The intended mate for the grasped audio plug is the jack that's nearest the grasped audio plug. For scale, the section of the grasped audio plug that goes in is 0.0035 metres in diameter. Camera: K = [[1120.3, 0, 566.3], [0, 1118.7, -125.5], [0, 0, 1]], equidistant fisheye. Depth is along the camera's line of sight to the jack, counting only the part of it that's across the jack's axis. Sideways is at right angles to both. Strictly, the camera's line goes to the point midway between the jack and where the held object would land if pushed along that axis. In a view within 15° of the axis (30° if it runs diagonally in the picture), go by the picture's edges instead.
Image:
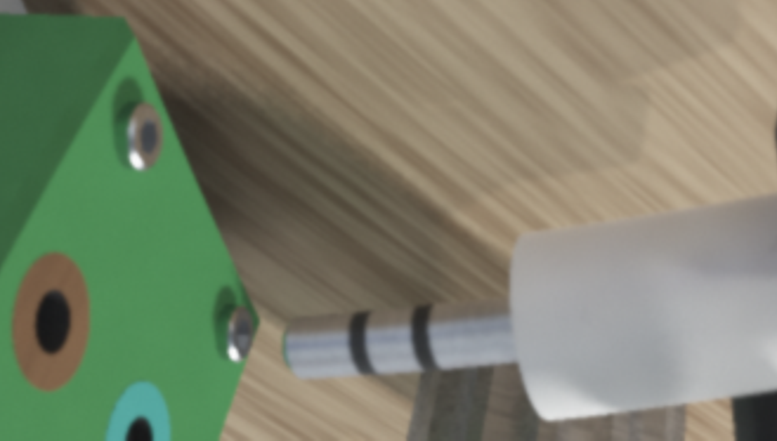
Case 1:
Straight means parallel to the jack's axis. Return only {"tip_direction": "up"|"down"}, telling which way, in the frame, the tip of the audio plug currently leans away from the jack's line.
{"tip_direction": "down"}
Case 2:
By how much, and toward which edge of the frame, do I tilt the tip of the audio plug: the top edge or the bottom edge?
8.5° toward the top edge
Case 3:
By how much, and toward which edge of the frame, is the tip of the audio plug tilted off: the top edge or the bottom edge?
8.5° toward the bottom edge
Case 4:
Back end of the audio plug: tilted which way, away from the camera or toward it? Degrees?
Toward the camera, 5.7°
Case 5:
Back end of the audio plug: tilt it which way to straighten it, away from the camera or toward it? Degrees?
Away from the camera, 5.7°
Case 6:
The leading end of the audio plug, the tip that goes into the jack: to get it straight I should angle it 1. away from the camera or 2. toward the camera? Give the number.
2
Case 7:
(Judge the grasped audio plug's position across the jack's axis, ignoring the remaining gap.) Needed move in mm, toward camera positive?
2.0 mm
